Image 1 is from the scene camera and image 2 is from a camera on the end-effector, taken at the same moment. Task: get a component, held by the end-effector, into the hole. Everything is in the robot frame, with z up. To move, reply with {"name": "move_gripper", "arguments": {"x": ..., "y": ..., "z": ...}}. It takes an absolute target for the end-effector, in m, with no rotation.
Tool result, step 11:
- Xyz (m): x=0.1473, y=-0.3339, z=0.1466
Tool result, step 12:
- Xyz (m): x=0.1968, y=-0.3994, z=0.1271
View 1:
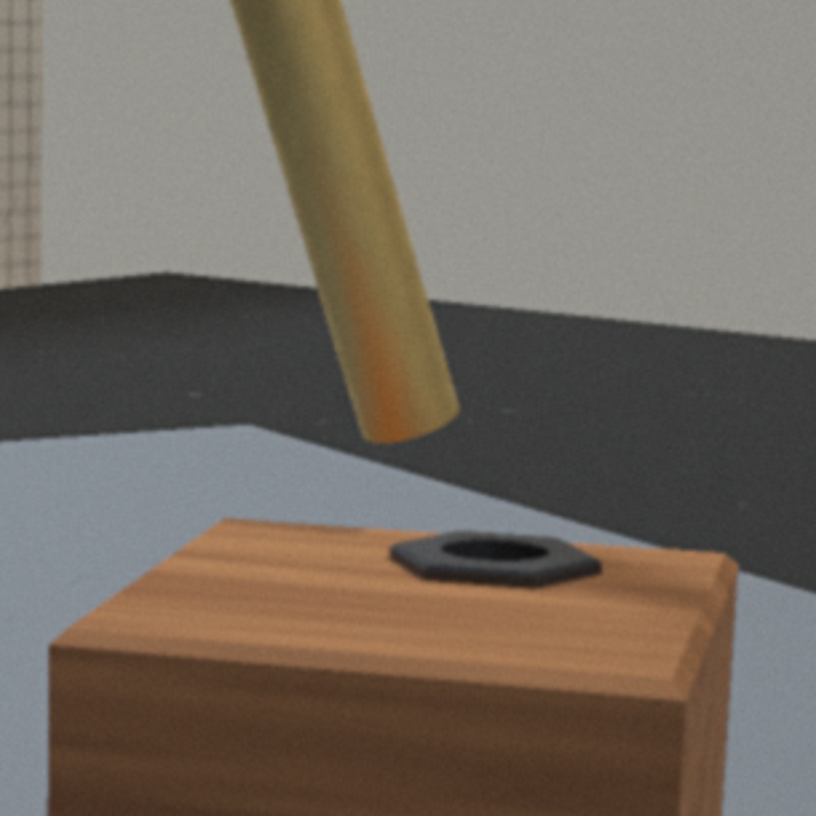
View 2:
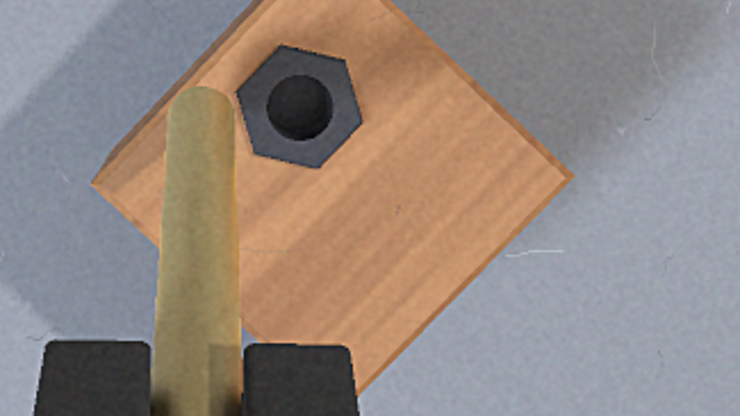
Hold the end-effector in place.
{"name": "move_gripper", "arguments": {"x": 0.1968, "y": -0.3994, "z": 0.1271}}

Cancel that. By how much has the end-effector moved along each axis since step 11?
x=0.0495, y=-0.0655, z=-0.0195

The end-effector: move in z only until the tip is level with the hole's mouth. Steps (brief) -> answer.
Now at x=0.1968, y=-0.3994, z=0.1271
Move by x=0.0000, y=0.0000, z=-0.0085
x: 0.1968 + 0.0000 = 0.1968
y: -0.3994 + 0.0000 = -0.3994
z: 0.1271 - 0.0085 = 0.1186
So: {"name": "move_gripper", "arguments": {"x": 0.1968, "y": -0.3994, "z": 0.1186}}
